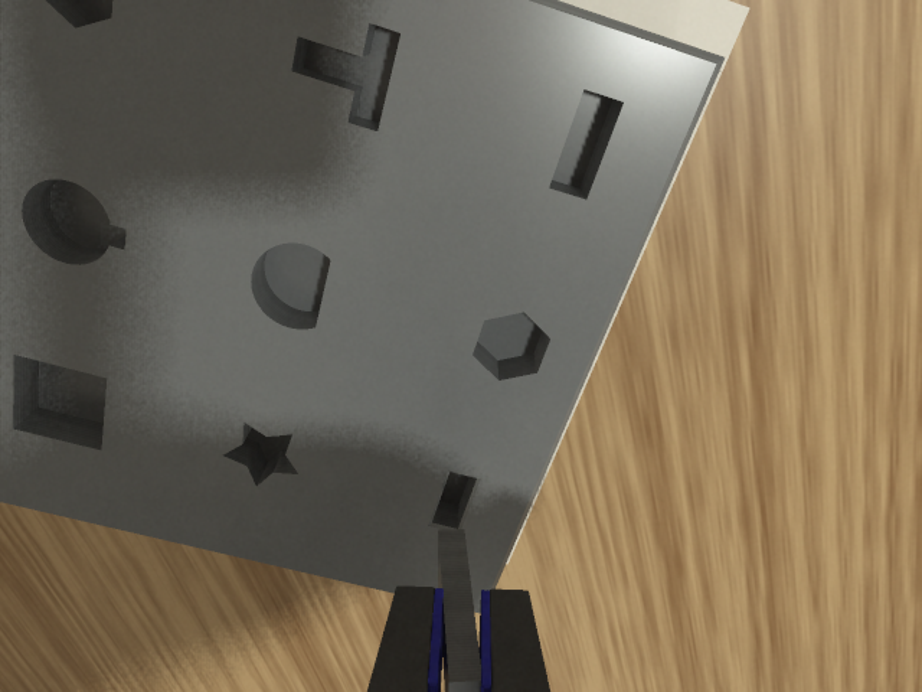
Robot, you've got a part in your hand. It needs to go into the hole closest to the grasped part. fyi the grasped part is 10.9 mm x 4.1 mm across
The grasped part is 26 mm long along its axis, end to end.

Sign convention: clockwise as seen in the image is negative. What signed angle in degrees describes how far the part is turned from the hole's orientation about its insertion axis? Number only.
15
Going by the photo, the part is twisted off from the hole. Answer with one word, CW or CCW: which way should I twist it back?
CW
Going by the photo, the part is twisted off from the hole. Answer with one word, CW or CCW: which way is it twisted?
CCW
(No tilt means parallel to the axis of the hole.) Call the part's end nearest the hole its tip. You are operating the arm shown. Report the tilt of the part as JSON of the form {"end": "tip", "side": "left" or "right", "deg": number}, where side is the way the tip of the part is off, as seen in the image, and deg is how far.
{"end": "tip", "side": "left", "deg": 6}
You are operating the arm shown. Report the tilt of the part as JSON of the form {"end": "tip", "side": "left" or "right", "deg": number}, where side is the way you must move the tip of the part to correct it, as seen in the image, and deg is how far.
{"end": "tip", "side": "right", "deg": 6}
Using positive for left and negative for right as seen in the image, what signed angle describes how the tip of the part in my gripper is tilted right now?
6°
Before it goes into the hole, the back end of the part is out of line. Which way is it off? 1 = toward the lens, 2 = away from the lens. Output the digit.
2
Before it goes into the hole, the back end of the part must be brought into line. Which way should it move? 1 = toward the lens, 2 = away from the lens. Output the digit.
1
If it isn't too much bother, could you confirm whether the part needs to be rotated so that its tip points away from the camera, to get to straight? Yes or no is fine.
Yes
